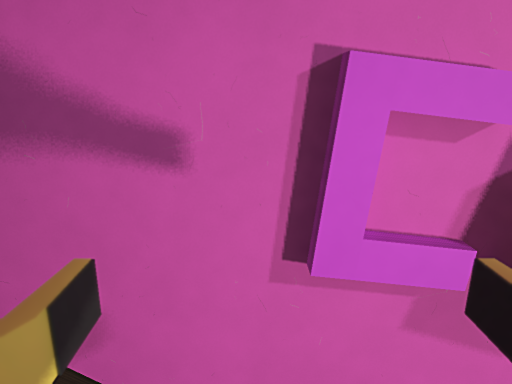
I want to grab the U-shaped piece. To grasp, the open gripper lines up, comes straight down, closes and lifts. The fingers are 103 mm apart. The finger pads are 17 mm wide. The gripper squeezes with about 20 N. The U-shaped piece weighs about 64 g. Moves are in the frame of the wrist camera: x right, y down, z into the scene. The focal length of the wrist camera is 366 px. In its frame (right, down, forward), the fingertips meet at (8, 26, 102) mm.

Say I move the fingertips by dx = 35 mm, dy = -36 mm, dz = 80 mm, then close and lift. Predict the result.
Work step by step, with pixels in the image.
Open fingertips: (239, 172) and (446, 172)
Their height above the table: 5 mm
Way in: clear.
The fingers overlap it by 9 mm from their tips.
Width at the pads: 24 mm
Once gripped, the pads press on it head-on.
Weight: about 64 g
Center of mass: (391, 176), 22 mm horizontally from the middle of where it's gripped
The pads can hold that.
Answer: It's held firmly, and lifts cleanly.

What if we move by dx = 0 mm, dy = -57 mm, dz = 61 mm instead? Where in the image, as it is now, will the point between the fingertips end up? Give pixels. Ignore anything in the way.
(274, 123)

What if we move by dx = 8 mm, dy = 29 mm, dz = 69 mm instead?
(290, 311)

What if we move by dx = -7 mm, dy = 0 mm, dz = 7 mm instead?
(259, 281)

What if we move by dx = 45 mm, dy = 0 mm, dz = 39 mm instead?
(394, 260)

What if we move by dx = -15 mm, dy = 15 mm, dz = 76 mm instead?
(242, 277)

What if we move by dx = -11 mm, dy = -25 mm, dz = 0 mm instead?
(245, 196)

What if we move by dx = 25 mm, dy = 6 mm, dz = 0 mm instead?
(375, 310)

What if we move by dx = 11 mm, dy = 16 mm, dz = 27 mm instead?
(310, 311)
